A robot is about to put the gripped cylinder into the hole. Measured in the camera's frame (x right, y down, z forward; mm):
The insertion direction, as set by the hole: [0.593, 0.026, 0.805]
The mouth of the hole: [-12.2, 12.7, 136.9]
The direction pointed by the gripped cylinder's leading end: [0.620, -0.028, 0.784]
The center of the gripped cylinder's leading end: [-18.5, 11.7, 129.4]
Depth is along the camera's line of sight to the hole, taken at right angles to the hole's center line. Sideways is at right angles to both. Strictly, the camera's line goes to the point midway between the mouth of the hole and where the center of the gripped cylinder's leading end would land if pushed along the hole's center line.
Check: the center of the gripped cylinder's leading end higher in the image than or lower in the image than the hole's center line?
higher
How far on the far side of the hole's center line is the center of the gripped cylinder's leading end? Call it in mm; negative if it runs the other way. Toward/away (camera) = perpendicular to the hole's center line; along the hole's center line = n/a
0
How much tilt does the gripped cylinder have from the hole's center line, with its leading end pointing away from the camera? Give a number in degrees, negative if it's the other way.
-2
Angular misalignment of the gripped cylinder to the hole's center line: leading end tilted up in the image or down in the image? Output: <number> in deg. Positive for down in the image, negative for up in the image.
-3
